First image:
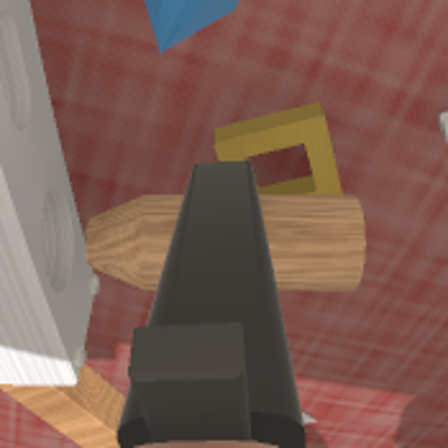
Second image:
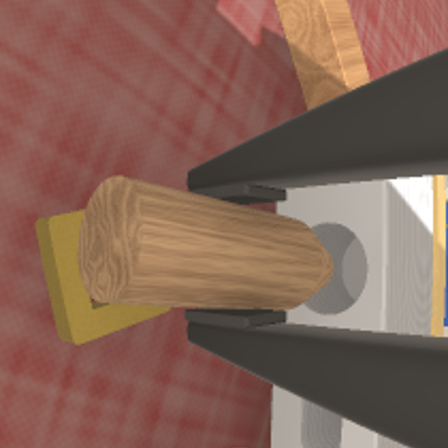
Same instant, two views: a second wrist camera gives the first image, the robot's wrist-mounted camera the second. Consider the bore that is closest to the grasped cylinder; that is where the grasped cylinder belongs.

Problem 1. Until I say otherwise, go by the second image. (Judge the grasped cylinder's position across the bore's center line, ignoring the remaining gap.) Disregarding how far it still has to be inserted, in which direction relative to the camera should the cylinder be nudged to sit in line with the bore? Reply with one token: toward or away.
away
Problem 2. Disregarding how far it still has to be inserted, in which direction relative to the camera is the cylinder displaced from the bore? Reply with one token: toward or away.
toward
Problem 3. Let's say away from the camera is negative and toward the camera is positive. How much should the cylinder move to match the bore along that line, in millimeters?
-1.7 mm
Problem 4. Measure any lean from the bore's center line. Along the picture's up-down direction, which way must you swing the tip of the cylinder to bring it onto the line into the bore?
Upward
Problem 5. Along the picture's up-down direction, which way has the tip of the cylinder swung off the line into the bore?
Downward
